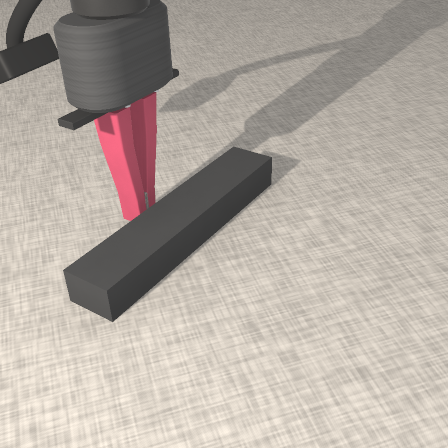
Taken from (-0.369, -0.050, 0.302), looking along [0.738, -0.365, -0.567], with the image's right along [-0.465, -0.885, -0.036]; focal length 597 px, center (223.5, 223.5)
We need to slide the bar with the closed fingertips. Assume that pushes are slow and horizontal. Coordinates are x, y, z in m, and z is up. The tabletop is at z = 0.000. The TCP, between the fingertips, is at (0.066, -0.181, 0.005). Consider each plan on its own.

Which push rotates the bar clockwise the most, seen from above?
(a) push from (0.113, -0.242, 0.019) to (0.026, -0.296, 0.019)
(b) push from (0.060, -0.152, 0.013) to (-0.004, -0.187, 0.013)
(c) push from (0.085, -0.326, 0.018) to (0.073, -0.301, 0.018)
(a)
